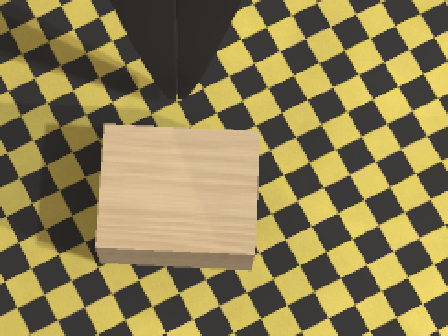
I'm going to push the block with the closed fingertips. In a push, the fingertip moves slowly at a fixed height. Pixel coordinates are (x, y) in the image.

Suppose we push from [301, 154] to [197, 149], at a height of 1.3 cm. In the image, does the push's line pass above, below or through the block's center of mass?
Above it

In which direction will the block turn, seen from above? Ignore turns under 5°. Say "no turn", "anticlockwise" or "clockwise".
anticlockwise
